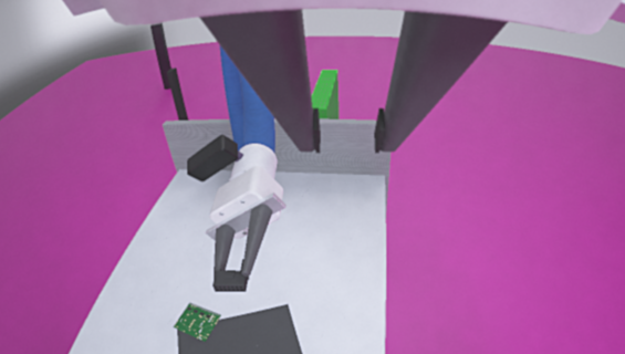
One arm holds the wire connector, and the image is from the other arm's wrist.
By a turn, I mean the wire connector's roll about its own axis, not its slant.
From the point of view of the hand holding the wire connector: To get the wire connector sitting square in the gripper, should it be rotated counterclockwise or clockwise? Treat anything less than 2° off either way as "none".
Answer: Clockwise

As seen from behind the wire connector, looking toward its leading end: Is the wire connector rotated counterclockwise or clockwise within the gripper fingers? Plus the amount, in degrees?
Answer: Counterclockwise, 31°

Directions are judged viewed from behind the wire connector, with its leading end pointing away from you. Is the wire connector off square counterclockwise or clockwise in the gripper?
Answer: Counterclockwise
